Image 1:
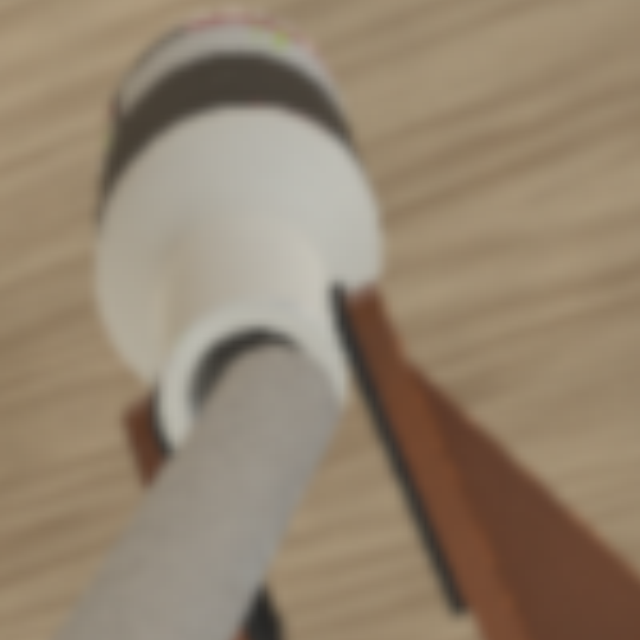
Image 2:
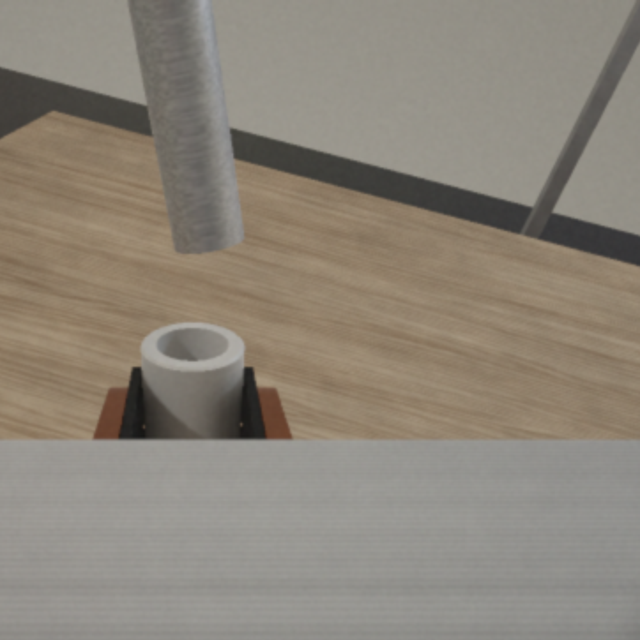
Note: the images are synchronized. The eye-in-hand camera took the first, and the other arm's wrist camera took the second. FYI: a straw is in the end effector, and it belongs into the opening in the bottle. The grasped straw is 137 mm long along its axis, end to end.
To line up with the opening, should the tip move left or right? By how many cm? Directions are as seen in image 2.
Left, 0.23 cm
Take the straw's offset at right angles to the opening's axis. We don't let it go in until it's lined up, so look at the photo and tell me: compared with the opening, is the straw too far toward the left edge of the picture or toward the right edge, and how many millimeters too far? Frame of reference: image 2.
Toward the right edge, 2.3 mm
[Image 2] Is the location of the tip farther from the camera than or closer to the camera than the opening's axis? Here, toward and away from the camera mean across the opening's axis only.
Farther
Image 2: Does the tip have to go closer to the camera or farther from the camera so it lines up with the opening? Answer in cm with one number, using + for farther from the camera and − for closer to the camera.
-0.20
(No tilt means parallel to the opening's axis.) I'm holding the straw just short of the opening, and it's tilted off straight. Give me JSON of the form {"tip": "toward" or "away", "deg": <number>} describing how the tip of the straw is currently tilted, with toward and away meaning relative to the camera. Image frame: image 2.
{"tip": "toward", "deg": 5}
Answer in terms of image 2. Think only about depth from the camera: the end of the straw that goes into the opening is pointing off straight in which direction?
Toward the camera
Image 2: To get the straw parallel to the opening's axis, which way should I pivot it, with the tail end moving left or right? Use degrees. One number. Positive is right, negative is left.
10
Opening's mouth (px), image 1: (251, 393)
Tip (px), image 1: (275, 410)
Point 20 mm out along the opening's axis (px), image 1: (260, 465)
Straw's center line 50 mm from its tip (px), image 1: (152, 626)
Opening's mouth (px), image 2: (192, 343)
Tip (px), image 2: (209, 243)
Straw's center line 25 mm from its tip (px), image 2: (176, 41)
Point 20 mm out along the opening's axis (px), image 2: (192, 210)
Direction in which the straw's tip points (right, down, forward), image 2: [0.17, 0.85, 0.49]
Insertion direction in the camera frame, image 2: [0.00, 0.81, 0.58]
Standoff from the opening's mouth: 1.48 cm
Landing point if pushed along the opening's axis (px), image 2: (207, 338)
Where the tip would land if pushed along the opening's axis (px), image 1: (268, 359)
